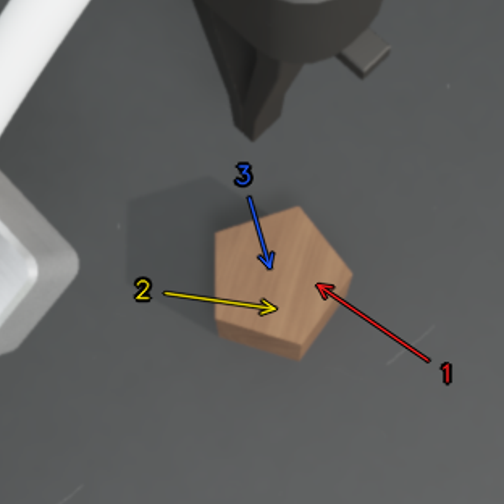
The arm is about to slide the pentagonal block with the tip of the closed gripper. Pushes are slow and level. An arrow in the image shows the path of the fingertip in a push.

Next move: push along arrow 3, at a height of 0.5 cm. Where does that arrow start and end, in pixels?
From [249, 197] to [269, 267]

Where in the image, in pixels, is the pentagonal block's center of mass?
[276, 285]

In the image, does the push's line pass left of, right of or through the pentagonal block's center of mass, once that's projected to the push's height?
Through it

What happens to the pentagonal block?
It slides along with almost no turn.
